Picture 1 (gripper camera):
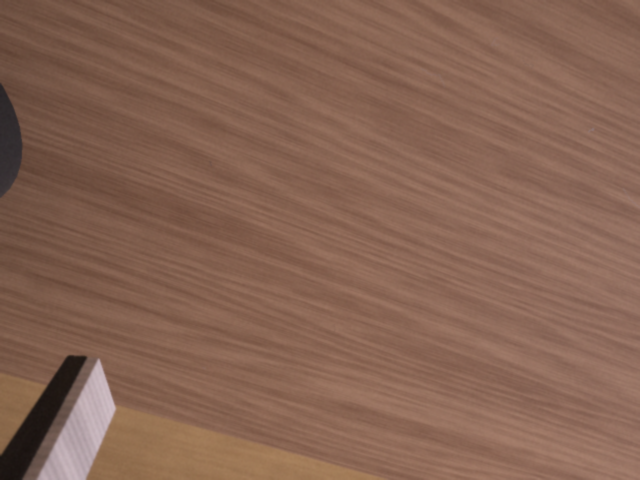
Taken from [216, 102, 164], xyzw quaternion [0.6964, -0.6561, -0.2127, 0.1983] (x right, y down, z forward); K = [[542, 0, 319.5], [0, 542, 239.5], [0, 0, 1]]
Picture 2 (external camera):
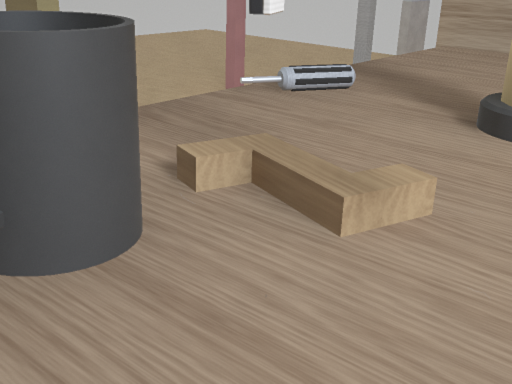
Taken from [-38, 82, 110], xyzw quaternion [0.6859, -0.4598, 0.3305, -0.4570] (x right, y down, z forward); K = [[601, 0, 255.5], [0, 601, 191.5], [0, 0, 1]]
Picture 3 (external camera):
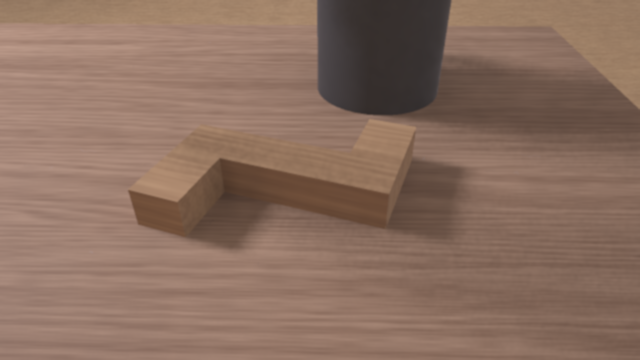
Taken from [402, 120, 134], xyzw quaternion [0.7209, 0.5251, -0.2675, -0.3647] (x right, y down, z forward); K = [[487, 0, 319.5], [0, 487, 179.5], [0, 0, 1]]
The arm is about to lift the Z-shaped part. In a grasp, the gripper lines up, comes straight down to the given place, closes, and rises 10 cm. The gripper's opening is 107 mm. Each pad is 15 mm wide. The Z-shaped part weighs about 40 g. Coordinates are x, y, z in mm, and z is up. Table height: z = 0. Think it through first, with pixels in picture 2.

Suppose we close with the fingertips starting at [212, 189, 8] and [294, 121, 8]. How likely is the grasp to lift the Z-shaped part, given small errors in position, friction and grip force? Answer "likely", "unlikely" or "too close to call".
Open fingertips: [226, 183] and [396, 156]
Their height above the table: 8 mm
Way in: clear.
The fingers overlap it by 10 mm from their tips.
Width at the pads: 23 mm
Once gripped, the pads press on it head-on.
Weight: about 40 g
Center of mass: [298, 178], 11 mm horizontally from the middle of where it's gripped
The pads can hold that.
Answer: likely
